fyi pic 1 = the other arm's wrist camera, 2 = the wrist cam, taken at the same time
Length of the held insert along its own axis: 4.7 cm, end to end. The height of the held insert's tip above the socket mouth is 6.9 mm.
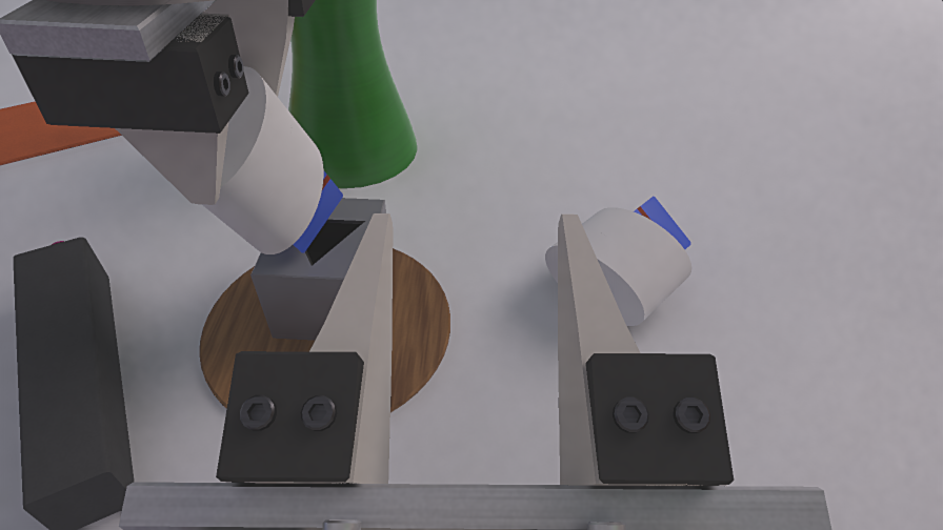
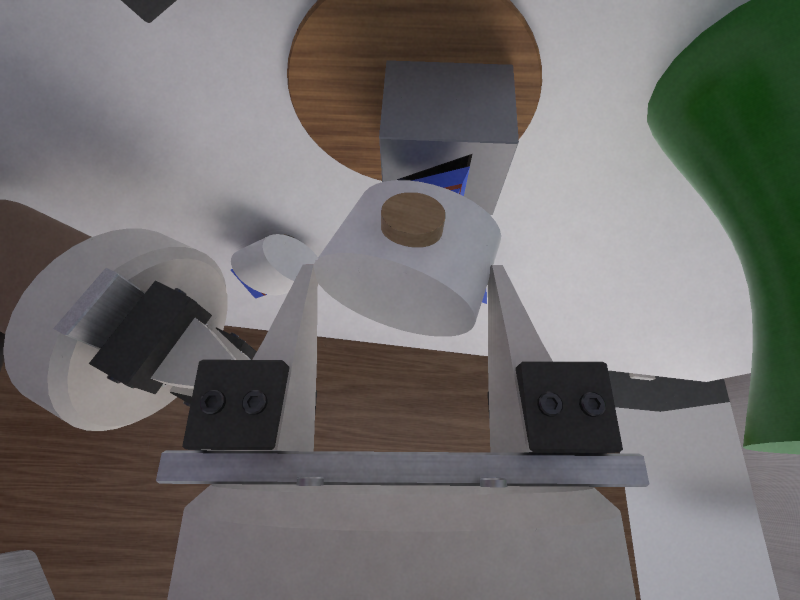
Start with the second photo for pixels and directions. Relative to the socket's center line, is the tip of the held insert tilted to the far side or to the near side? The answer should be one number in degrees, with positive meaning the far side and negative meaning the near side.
18
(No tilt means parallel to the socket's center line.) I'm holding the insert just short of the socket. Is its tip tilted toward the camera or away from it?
Away from the camera.
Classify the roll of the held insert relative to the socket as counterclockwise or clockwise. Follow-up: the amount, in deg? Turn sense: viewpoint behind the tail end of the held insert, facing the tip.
0°
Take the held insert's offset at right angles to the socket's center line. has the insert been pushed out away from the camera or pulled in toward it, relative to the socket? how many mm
pulled in toward the camera, 3.1 mm
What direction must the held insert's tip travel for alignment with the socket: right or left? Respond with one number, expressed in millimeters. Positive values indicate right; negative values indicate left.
-0.2
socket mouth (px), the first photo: (322, 234)
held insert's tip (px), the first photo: (309, 218)
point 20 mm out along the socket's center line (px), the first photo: (312, 187)
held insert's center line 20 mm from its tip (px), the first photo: (276, 184)
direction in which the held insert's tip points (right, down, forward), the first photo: [0.27, 0.45, 0.85]
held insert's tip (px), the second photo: (443, 192)
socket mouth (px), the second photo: (442, 181)
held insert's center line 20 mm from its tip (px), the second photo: (423, 230)
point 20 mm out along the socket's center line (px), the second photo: (441, 232)
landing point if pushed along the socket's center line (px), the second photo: (443, 175)
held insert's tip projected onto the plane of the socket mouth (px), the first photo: (313, 233)
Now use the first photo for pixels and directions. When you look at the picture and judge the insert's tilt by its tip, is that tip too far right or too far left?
The tip is too far right.
